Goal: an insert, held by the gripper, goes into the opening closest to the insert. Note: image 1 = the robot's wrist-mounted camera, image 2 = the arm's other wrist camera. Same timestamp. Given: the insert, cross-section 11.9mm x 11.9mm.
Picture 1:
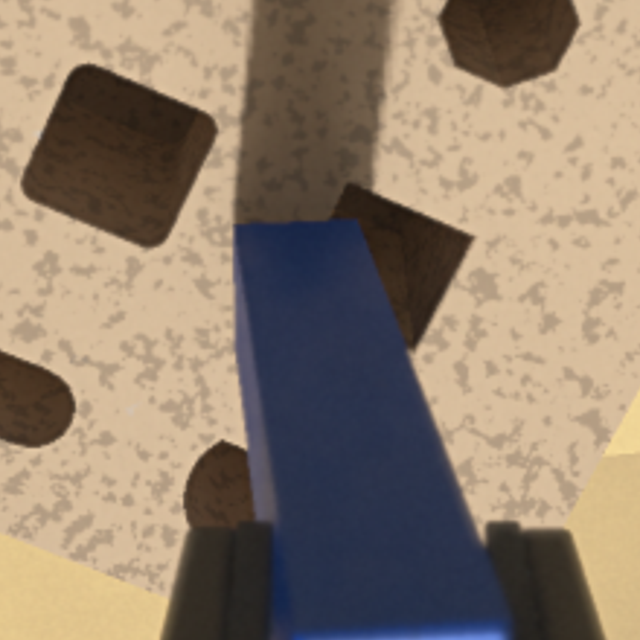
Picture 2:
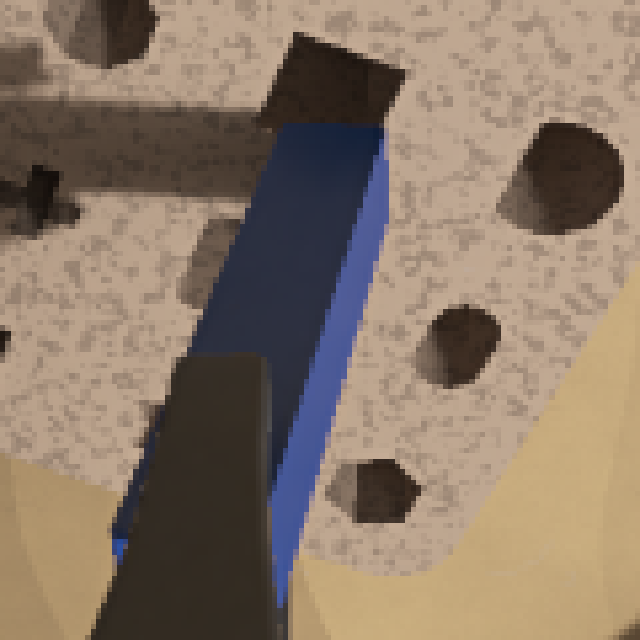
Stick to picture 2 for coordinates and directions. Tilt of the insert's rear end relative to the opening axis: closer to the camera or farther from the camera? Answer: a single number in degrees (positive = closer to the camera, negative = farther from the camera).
4
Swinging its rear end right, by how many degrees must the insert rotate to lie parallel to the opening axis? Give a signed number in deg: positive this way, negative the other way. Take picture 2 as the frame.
7
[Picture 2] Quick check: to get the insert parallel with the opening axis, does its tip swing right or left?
left
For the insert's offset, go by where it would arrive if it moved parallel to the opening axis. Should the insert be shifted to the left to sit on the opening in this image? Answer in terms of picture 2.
Yes
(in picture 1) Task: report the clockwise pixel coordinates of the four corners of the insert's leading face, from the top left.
(237, 226), (351, 222), (351, 332), (238, 337)
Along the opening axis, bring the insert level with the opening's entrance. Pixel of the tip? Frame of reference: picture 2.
(338, 161)
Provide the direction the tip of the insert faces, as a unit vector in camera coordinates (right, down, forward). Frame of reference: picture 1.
[-0.12, -0.11, 0.99]
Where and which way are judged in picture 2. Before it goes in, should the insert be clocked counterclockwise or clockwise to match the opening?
clockwise
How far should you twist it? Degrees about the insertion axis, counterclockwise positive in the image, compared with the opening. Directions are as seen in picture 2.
-25
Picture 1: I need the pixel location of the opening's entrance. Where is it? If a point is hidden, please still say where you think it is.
(382, 268)
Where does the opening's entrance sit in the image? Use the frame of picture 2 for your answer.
(329, 100)
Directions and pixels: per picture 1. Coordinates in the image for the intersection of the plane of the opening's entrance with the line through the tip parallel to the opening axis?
(295, 273)
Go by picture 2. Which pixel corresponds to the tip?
(338, 167)
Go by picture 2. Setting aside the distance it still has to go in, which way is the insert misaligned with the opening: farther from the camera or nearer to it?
Farther
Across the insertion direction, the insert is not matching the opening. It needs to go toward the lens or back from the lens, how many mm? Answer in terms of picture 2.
Toward the lens, 8.3 mm.
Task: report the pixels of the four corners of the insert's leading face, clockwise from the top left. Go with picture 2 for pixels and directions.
(288, 124), (383, 126), (386, 210), (294, 206)
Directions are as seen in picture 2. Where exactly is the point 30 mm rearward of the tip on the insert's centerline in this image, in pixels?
(288, 309)
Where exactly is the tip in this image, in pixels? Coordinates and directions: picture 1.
(295, 279)
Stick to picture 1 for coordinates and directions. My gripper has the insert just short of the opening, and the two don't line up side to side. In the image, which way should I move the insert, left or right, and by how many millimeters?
Right, 8.5 mm
